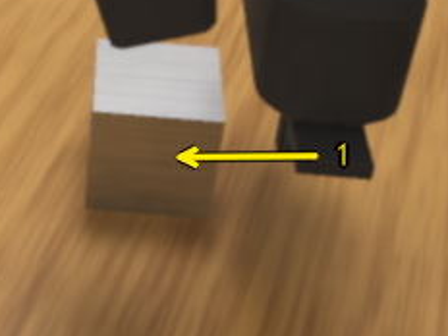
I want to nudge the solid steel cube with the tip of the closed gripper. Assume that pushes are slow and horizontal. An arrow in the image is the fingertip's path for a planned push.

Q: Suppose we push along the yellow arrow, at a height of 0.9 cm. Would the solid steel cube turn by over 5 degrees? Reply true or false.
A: false
